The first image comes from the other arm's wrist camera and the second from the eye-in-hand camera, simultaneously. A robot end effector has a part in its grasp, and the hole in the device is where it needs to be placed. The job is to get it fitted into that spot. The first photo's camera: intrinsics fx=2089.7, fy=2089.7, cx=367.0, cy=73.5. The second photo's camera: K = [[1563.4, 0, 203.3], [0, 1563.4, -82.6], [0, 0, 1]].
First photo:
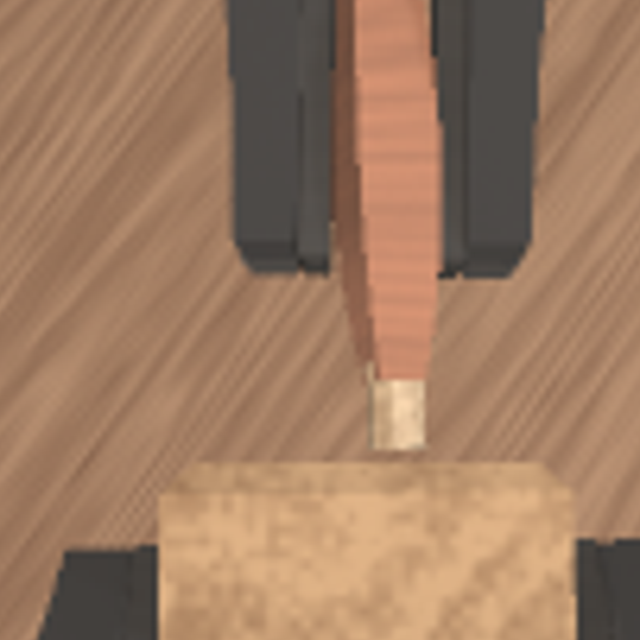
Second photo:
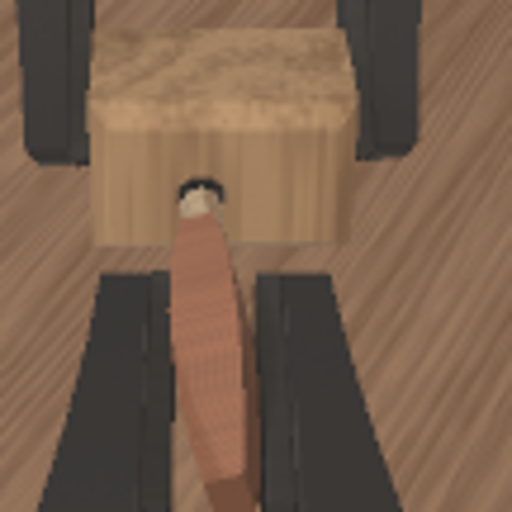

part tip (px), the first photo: (397, 449)
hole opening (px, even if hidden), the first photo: (396, 466)
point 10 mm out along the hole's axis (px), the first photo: (394, 321)
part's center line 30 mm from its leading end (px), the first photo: (378, 27)
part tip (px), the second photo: (200, 203)
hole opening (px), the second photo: (201, 195)
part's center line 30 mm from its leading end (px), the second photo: (222, 424)
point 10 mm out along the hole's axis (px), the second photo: (203, 259)
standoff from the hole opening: 1.2 mm
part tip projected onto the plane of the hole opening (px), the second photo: (200, 196)
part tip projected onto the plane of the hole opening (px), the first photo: (397, 466)
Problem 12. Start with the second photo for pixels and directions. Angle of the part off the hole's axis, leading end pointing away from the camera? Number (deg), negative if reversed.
0
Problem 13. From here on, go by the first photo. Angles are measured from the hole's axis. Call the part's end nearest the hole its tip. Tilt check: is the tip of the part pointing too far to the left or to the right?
right
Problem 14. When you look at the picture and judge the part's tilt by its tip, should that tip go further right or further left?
The tip should go further left.
